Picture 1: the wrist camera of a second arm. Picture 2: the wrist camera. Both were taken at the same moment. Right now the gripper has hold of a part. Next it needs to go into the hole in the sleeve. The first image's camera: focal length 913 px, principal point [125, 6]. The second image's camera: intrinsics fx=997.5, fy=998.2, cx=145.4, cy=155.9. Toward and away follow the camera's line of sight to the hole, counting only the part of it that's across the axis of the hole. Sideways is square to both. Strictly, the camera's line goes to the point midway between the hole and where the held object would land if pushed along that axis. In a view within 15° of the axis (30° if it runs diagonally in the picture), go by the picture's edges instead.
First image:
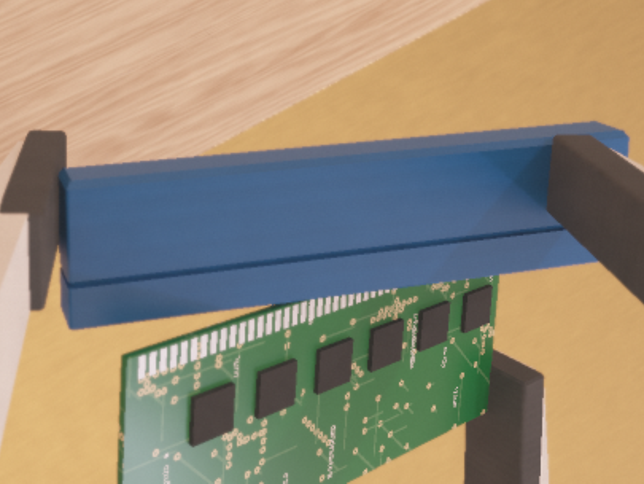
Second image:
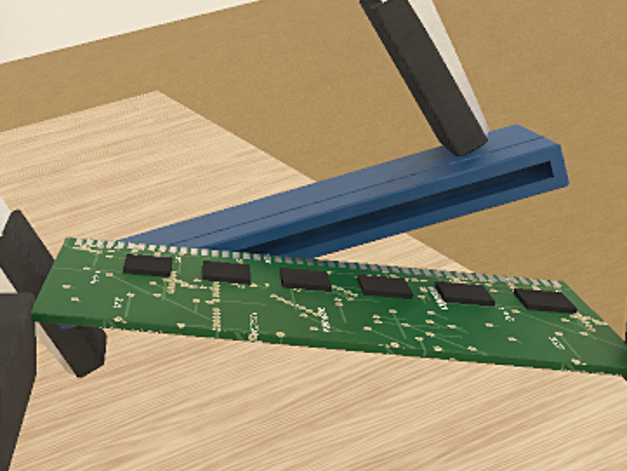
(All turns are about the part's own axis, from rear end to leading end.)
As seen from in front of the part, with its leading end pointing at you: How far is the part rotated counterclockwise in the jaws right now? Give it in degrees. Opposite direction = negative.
4
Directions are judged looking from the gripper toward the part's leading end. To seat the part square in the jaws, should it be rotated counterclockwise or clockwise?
counterclockwise
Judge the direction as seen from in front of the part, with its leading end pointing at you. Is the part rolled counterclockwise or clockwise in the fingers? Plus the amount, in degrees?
counterclockwise, 4°
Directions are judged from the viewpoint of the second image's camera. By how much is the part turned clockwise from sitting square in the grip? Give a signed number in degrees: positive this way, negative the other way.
4
